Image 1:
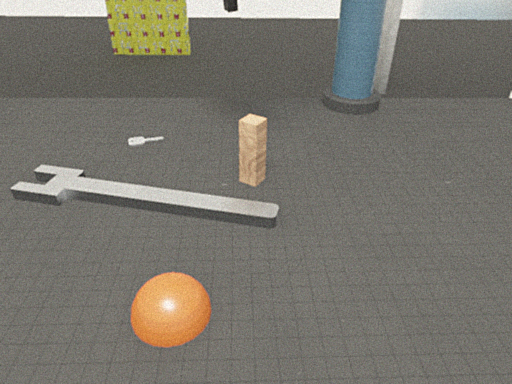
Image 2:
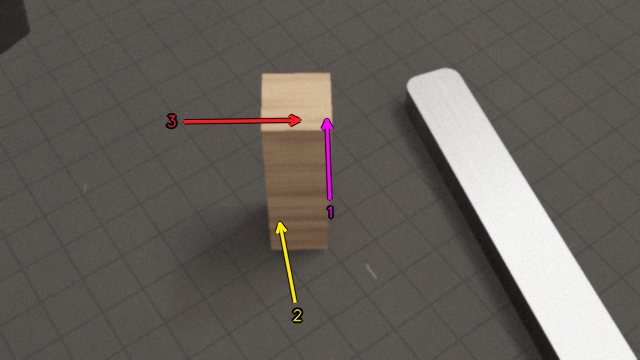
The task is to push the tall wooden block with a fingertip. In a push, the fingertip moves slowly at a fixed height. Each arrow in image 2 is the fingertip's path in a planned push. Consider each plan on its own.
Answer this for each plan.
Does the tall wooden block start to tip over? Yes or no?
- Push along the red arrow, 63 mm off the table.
Yes
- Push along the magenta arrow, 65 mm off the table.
Yes
